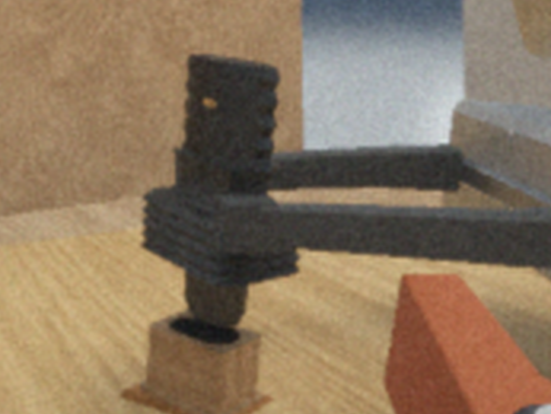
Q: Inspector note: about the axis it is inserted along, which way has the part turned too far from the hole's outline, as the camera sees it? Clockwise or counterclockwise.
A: clockwise

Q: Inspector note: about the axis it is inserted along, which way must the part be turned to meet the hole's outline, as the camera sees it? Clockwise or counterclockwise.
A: counterclockwise

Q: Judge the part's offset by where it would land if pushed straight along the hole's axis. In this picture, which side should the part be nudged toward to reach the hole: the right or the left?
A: It should be nudged toward the left.

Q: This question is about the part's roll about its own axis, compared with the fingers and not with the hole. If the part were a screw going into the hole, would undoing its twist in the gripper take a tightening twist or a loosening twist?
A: It would take a tightening twist of 26 degrees.
